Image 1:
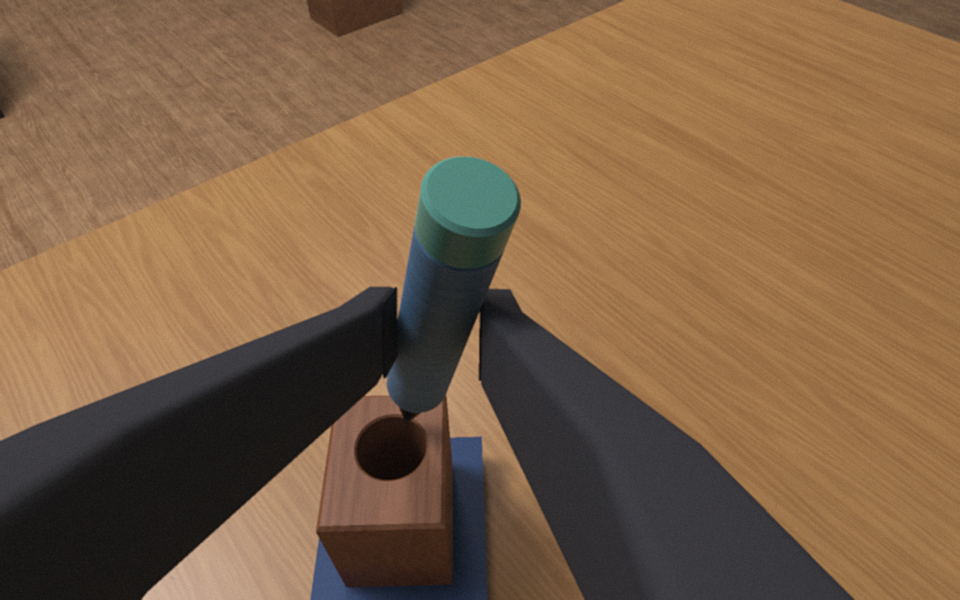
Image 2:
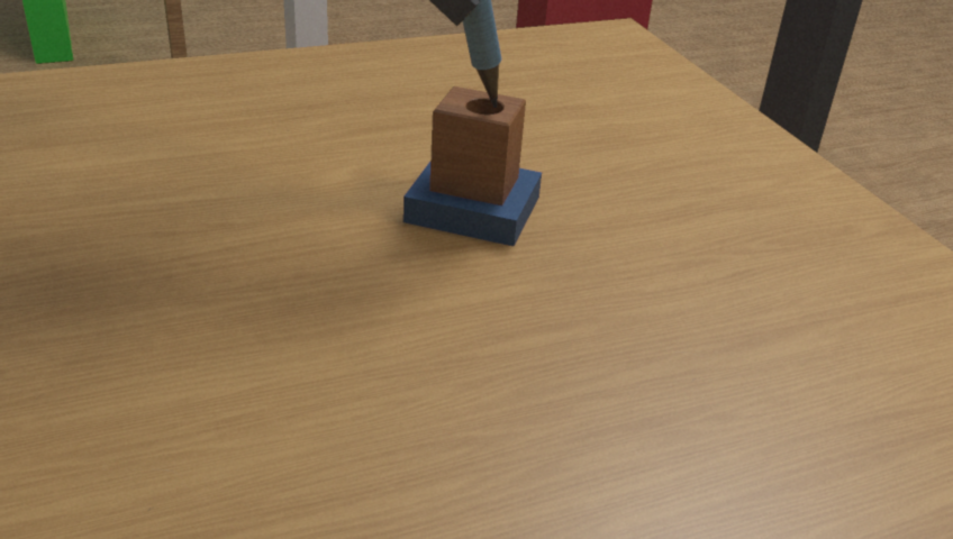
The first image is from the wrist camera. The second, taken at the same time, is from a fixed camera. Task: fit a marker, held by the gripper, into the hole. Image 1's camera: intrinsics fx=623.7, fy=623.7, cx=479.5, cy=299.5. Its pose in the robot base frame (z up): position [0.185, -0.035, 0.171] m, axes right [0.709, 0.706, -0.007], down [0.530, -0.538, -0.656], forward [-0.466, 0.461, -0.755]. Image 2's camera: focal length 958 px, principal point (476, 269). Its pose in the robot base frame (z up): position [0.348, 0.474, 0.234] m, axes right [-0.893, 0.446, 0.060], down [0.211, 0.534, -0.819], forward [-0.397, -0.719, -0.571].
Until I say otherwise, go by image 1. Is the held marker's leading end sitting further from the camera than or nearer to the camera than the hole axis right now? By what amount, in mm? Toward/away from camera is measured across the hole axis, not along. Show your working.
Image 1: leading end at (407, 419), hole at (391, 446)
Image 2: leading end at (495, 107), hole at (484, 105)
Let g be the gap along the axis, d the offset away from image 1's camera, and s the offset to the right in image 1
s ≈ 6.8 mm
In image 1 it looks 7.0 mm out along the axis: 0.48 g + 0.88 d - 0.03 s = 7.0
In image 2 it looks -0.3 mm out along the axis: 0.91 g - 0.01 d - 0.42 s = -0.3
Solving: g = 2.9 mm, d = 6.6 mm
=> Further, 6.6 mm
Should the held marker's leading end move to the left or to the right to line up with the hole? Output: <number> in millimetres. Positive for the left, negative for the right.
6.8
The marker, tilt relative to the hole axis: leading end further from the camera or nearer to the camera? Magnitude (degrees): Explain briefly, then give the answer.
Leading end at (407, 419)
50 mm back along its center line: (425, 356)
If it were straight, that would be at (389, 324)
The difference has a component of 34.0 px nearer to the camera
At about 2.98 px/mm, that's 34.0 / 2.98 = 11.4 mm
Its back end leans asin(11.4 / 50) = 13° that way, so its leading end points further from the camera
=> Further, 13 degrees
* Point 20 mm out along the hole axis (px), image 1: (383, 414)
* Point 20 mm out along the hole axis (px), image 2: (486, 74)
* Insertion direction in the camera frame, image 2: [-0.06, 0.82, 0.57]
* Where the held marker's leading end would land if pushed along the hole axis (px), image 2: (495, 111)
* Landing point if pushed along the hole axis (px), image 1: (407, 424)
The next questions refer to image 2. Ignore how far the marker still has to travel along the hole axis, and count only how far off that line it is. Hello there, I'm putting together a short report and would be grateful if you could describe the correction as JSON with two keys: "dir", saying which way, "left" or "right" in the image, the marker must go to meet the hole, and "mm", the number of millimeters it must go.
{"dir": "left", "mm": 6.5}
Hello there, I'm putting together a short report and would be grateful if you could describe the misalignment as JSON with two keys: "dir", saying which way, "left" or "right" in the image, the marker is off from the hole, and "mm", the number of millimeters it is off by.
{"dir": "right", "mm": 6.5}
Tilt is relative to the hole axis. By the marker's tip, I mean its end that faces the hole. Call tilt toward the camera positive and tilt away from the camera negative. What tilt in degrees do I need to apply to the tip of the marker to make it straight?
+8°
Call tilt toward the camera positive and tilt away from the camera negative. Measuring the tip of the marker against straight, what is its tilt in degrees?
-8°
